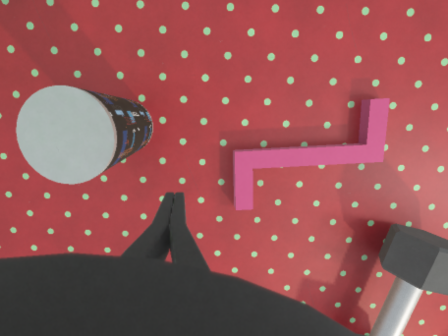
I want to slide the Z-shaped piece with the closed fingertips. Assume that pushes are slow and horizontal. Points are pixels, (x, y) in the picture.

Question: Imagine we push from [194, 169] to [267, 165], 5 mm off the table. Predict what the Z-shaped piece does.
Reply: It slides along with almost no turn.
